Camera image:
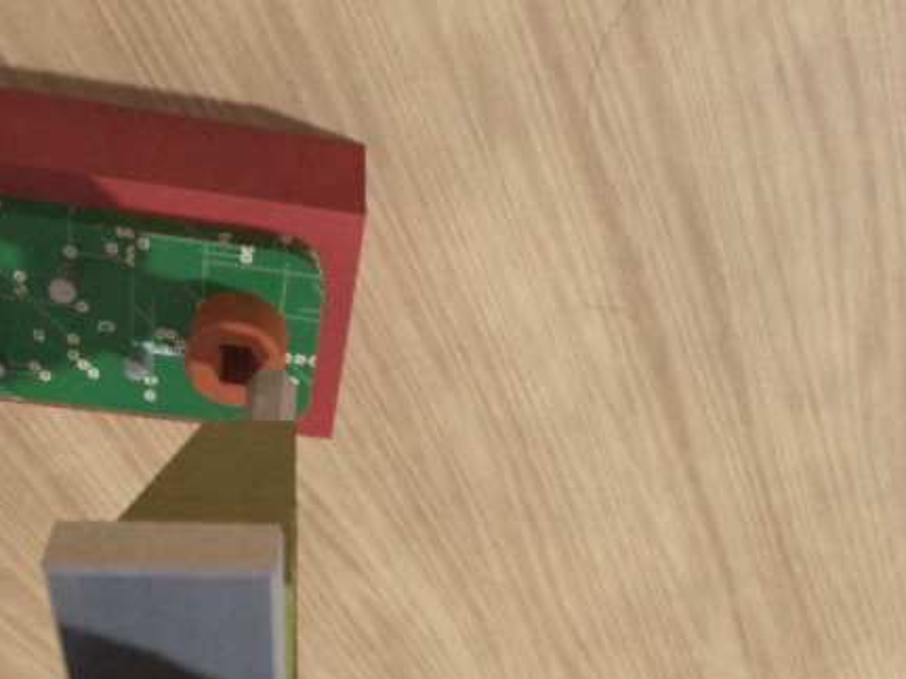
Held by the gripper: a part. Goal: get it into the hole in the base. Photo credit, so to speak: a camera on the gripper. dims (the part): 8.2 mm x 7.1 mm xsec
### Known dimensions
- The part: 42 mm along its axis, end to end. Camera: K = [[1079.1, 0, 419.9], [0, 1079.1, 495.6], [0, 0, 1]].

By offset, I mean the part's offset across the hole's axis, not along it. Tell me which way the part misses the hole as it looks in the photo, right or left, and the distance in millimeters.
Right, 6.6 millimeters
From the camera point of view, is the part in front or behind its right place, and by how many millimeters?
In front, 1.8 mm
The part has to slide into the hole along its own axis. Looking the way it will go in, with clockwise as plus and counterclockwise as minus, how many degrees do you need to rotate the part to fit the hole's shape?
+6°
